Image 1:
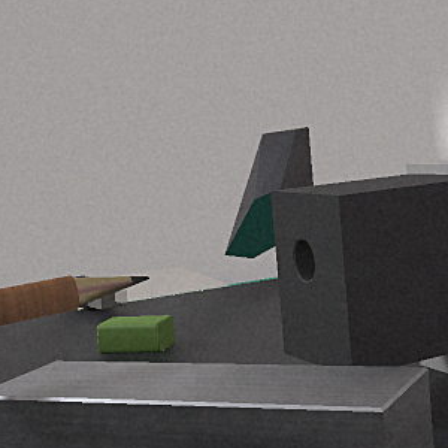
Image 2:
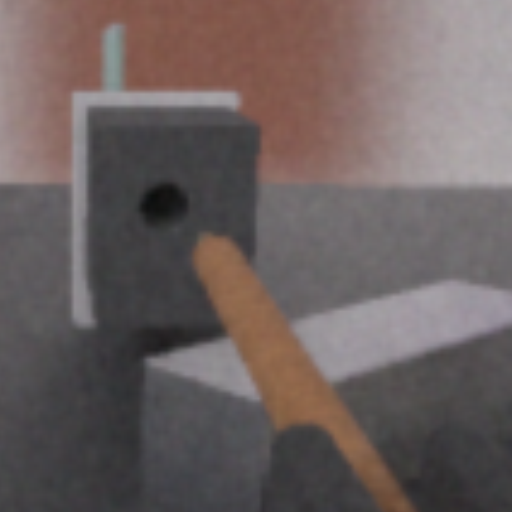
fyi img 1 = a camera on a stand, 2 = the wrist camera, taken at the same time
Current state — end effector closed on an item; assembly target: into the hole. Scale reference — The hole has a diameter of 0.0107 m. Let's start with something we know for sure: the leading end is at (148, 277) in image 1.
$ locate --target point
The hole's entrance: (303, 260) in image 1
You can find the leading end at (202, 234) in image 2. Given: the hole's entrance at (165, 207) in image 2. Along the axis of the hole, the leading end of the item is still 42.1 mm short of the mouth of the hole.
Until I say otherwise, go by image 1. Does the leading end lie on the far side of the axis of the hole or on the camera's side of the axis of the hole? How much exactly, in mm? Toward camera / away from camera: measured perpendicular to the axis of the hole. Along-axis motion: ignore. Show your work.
Leading end at (148, 277), hole at (303, 260)
Gap along the axis ≈ 42.1 mm
Pushed straight in, it lands at (307, 251)
Its miss has a component of 4.8 px towards the camera
Scale that way ≈ 1.83 px/mm
Offset = 4.8 / 1.83 = 2.6 mm
So: camera's side, 2.6 mm

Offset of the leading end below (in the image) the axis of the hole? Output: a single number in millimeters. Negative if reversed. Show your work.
Leading end at (148, 277), hole at (303, 260)
Gap along the axis ≈ 42.1 mm
Pushed straight in, it lands at (307, 251)
Its miss has a component of 8.3 px up in the image
Scale that way ≈ 3.91 px/mm
Offset = 8.3 / 3.91 = 2.1 mm
So: -2.1

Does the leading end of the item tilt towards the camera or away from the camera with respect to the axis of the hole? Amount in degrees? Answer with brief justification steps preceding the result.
If it were straight, the item would be seen about 71° from end-on
It's seen about 71° from end-on
Its back end leans 71 - 71 = 0°
So: 0°

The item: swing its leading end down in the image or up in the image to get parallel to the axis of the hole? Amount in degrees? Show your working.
Leading end at (148, 277)
30 mm back along its center line: (15, 304)
If it were straight, that would be at (14, 299)
The difference has a component of 4.8 px down in the image
At about 4.64 px/mm, that's 4.8 / 4.64 = 1.0 mm
Its back end leans asin(1.0 / 30) = 2° that way, so its leading end points up in the image
So: down, 2°
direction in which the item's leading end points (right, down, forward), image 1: [0.83, -0.14, 0.55]
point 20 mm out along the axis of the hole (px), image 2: (175, 225)
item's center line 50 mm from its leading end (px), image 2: (249, 315)
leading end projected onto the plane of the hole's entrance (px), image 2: (175, 196)
